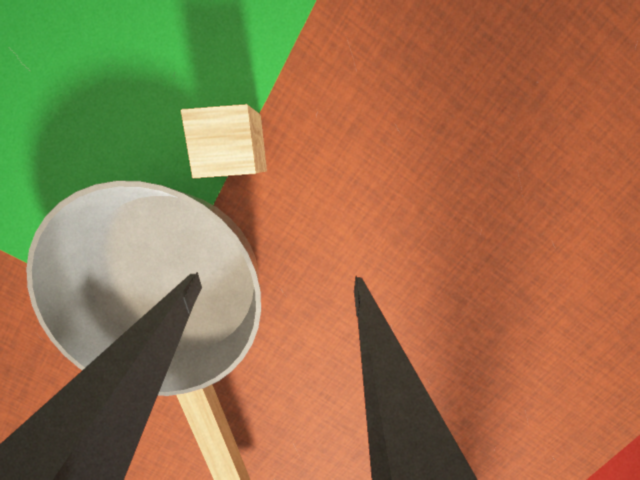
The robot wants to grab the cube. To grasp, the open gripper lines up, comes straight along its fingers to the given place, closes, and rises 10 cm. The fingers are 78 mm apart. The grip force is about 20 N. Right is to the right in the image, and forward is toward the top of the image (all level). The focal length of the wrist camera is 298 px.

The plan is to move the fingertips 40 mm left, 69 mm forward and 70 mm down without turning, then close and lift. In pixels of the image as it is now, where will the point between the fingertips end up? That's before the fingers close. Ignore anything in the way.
(229, 146)

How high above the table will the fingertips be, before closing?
23 mm

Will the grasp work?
Yes.
